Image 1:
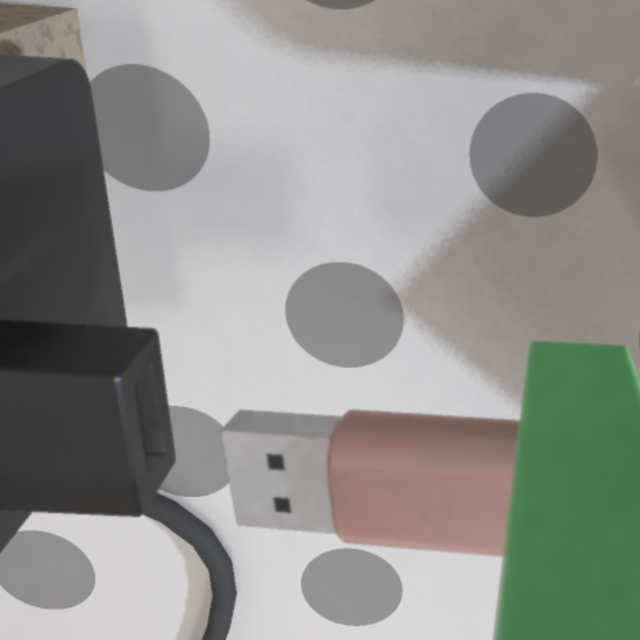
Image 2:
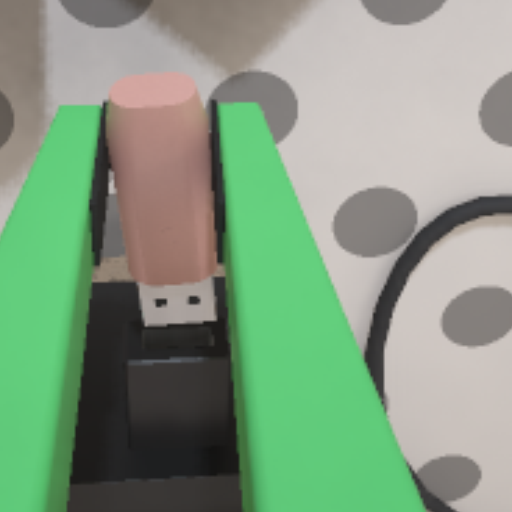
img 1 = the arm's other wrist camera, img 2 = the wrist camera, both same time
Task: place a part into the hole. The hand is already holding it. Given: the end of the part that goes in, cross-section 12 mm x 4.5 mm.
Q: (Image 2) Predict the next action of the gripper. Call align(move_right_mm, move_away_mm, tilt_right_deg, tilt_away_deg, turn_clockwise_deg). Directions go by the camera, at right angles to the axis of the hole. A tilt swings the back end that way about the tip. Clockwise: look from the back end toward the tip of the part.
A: align(-0.6, 7.1, 4, 9, -2)
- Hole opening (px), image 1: (150, 422)
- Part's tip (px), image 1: (237, 467)
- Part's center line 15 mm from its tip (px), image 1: (372, 478)
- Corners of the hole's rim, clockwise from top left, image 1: (152, 362), (165, 455), (148, 481), (133, 385)
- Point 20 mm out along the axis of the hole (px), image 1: (328, 431)
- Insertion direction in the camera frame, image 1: [-1.00, -0.05, -0.02]
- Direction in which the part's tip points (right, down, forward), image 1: [-0.99, -0.05, 0.14]
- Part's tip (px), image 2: (180, 313)
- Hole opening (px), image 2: (176, 338)
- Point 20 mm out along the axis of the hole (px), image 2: (175, 248)
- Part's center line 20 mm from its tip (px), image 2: (169, 228)
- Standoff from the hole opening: 11.8 mm
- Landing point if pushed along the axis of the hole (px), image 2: (180, 366)
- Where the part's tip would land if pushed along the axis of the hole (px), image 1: (124, 462)
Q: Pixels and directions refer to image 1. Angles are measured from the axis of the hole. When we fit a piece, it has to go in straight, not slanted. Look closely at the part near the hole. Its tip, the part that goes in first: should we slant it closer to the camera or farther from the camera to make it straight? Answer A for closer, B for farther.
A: A
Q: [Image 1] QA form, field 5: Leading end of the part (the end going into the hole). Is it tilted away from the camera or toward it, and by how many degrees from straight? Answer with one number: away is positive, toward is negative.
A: 9.5°
